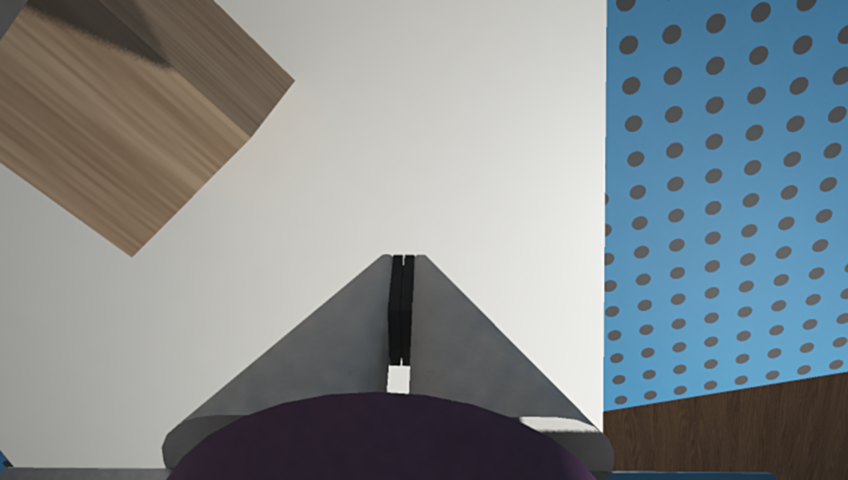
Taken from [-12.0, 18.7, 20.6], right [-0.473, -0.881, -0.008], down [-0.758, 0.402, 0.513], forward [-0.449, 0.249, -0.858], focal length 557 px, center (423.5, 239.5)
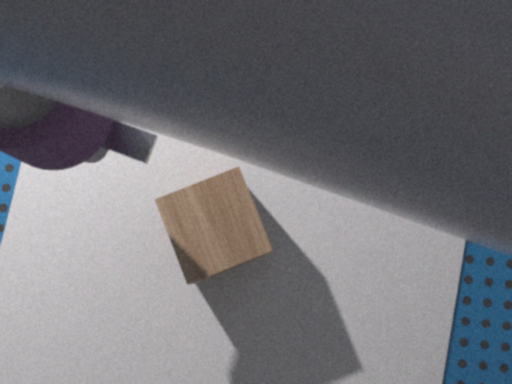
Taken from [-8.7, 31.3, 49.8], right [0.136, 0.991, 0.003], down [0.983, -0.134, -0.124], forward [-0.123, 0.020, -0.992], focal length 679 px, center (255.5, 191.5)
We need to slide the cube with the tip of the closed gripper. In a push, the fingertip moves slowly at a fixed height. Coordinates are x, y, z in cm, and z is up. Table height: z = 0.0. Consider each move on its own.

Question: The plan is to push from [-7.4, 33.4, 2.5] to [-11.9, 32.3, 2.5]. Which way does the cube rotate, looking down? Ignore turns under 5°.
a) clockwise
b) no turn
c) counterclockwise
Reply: c

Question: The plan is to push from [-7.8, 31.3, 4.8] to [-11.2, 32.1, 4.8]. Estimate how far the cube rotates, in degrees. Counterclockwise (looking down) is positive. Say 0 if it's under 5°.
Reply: 30

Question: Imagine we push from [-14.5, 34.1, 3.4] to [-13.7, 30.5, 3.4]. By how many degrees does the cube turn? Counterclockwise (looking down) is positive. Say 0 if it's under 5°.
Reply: 23

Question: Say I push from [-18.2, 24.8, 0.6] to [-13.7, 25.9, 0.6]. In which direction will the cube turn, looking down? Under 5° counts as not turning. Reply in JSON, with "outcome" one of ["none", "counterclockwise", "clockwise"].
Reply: {"outcome": "counterclockwise"}
